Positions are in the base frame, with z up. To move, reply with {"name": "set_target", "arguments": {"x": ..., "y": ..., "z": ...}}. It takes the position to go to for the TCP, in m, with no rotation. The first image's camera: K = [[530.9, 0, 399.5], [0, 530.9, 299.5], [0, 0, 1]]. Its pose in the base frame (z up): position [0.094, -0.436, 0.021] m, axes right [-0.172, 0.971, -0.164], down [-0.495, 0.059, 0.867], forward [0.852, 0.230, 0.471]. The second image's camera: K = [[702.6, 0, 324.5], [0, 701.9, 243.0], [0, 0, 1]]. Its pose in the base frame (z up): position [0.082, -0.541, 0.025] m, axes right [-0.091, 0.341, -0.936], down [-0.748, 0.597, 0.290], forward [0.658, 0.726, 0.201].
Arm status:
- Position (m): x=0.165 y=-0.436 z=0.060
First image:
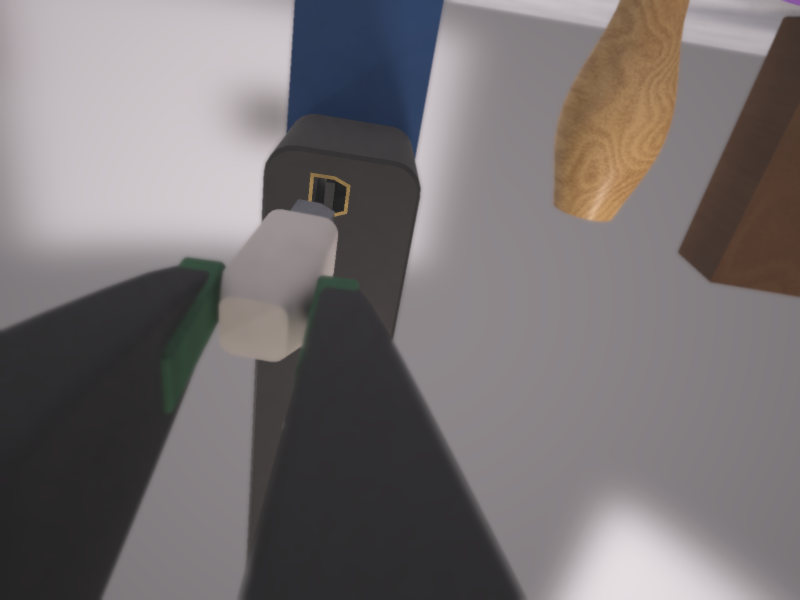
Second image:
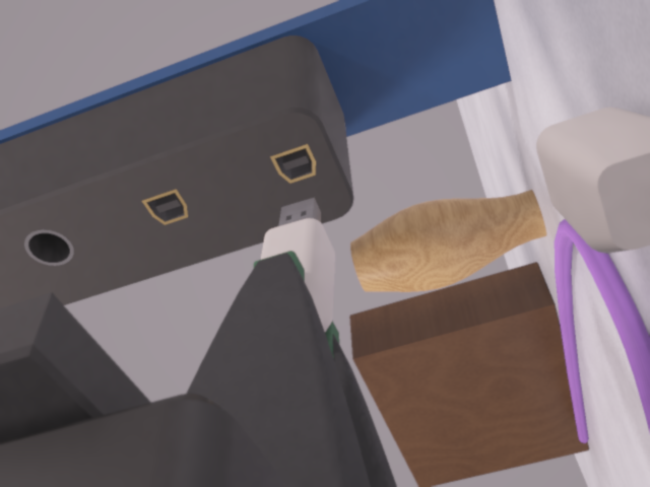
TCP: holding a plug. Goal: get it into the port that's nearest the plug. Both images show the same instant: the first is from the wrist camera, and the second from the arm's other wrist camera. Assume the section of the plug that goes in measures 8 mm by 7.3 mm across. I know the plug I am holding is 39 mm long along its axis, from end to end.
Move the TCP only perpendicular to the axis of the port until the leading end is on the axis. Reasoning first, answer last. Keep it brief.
Now at x=0.165 y=-0.436 z=0.060
Move by x=0.000 y=0.001 z=0.002
x: 0.165 + 0.000 = 0.165
y: -0.436 + 0.001 = -0.435
z: 0.060 + 0.002 = 0.062
Answer: {"name": "set_target", "arguments": {"x": 0.165, "y": -0.435, "z": 0.062}}
